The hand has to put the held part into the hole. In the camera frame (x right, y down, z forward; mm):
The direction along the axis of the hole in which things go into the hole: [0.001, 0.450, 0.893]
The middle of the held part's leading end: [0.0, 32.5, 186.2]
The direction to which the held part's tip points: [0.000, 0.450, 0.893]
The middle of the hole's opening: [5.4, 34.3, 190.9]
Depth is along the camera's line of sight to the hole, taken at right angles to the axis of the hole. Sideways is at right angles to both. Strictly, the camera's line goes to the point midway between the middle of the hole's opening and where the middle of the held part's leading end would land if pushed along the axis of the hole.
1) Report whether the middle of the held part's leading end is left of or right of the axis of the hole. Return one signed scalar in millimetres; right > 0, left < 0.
-5.3
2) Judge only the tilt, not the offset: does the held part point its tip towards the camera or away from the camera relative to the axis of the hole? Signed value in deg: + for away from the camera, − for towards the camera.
0
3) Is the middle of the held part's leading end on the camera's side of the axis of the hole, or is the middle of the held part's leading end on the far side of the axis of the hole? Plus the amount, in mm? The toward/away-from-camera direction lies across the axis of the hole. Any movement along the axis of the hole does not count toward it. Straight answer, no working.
camera's side, 0.7 mm
